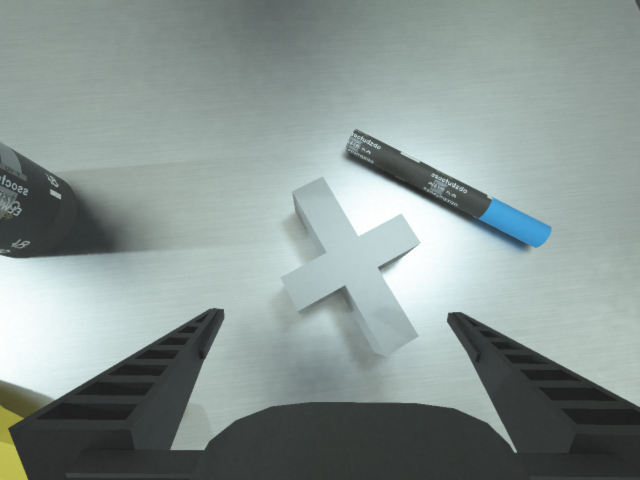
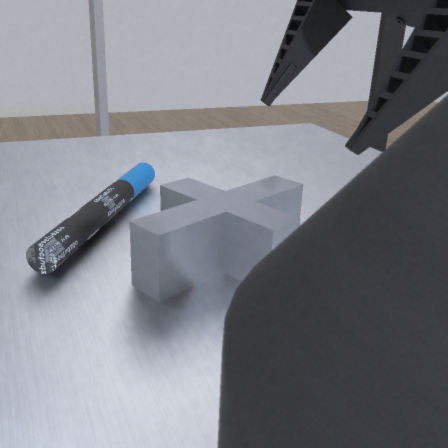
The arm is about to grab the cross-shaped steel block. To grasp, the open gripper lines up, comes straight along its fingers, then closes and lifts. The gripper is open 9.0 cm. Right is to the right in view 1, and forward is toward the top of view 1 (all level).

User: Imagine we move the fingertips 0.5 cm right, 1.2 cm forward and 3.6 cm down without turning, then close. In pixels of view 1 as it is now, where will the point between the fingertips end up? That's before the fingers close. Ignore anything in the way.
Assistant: (340, 294)

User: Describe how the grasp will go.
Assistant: The fingers miss it, and close on air.

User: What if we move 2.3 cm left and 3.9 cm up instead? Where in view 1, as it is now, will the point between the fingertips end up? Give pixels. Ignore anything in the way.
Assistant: (267, 308)

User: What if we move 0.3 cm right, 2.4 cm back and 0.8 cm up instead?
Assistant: (347, 381)

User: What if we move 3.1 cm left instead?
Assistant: (260, 314)

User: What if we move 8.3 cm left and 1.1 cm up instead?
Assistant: (111, 313)
